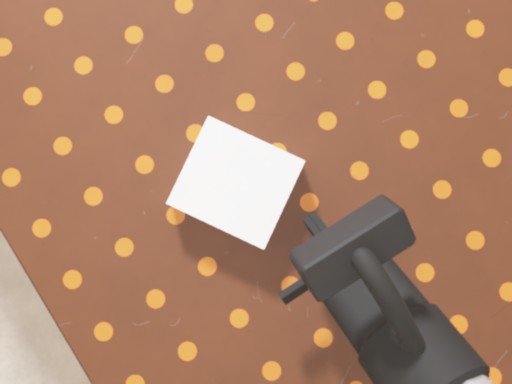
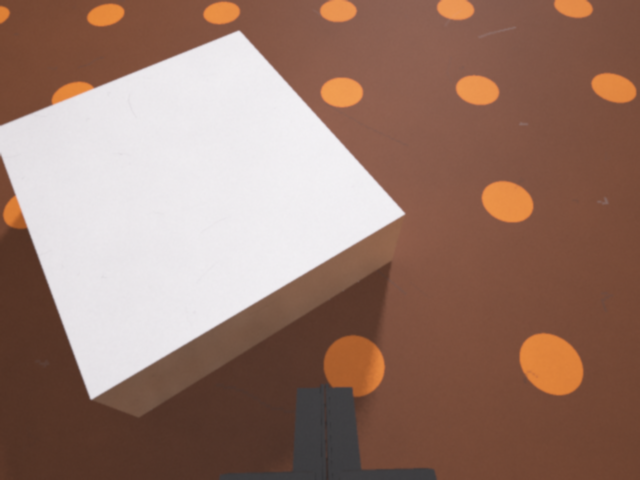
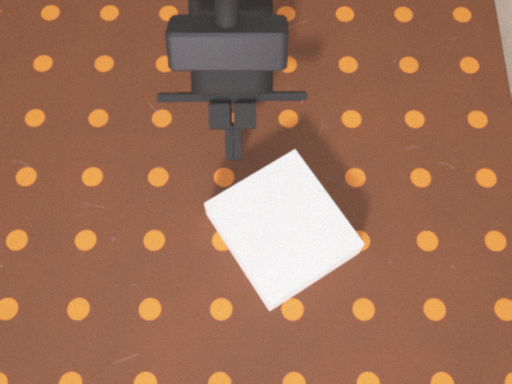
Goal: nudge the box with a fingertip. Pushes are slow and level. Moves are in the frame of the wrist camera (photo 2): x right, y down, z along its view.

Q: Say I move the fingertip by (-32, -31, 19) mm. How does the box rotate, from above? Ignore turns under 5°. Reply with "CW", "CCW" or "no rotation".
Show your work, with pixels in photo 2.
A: The push goes from (325, 409) to (204, 262).
In photo 2, it goes mostly up.
The center of mass is at (196, 196). Projected to the push's height, it's at (199, 204).
The push's line passes left of the center of mass.
Pushing up, left of the center of mass, turns it clockwise.
Answer: CW

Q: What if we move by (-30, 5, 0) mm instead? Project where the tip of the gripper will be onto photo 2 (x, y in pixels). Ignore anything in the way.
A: (190, 432)
